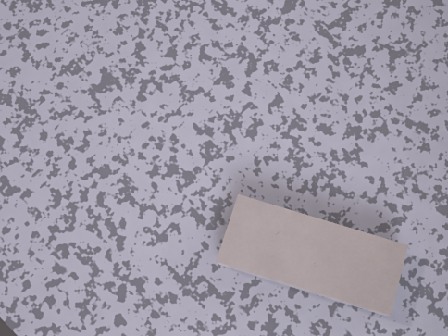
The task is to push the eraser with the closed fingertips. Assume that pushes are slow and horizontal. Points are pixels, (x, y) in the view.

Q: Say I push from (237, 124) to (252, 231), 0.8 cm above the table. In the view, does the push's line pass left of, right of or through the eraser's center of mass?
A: Left of it

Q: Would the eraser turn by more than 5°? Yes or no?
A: Yes
